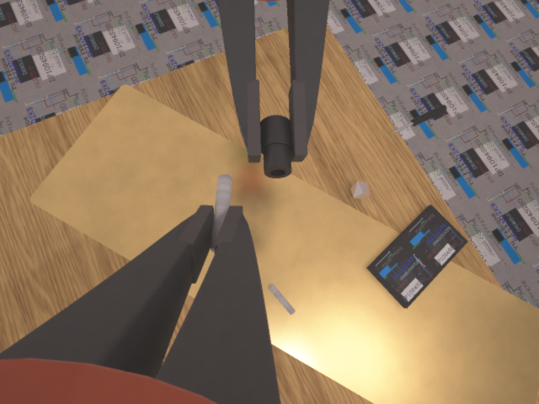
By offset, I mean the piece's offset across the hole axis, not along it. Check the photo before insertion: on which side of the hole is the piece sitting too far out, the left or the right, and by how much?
The left, 30 mm
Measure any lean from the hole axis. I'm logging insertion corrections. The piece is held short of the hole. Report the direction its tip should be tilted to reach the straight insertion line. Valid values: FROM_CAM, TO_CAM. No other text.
TO_CAM
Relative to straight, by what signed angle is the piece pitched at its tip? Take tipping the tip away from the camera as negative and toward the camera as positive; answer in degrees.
-4°
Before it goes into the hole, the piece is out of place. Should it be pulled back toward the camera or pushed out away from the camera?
Pulled back
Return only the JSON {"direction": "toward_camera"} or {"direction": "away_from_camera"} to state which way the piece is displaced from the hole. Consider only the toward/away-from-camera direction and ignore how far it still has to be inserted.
{"direction": "away_from_camera"}
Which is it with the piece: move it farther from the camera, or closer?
Move it closer to the camera, 3 mm.
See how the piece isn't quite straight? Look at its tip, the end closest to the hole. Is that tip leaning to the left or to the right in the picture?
Right
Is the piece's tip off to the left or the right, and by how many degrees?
The right, 4°
